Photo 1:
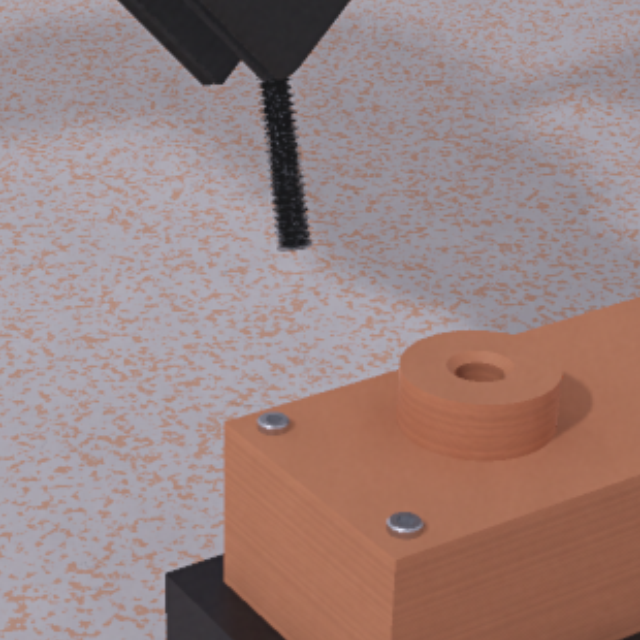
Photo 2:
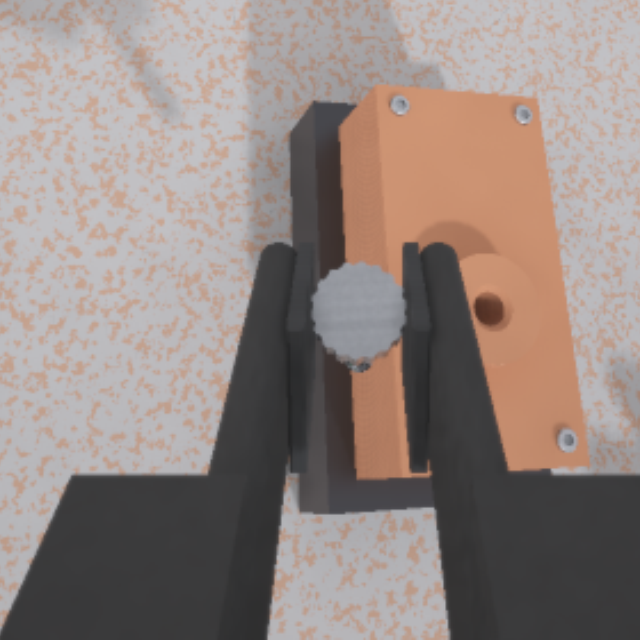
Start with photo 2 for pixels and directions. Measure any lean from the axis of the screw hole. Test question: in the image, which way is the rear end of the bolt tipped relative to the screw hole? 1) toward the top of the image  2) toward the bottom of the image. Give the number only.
1

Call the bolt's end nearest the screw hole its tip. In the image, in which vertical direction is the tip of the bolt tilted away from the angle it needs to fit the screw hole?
Down

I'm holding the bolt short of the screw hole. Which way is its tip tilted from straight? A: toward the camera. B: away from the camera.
B

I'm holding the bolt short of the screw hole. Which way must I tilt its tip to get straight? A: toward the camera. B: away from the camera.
A

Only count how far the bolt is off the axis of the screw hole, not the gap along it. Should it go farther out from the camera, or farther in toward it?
Farther out from the camera, 35.8 mm.

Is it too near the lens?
Yes

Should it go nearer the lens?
No
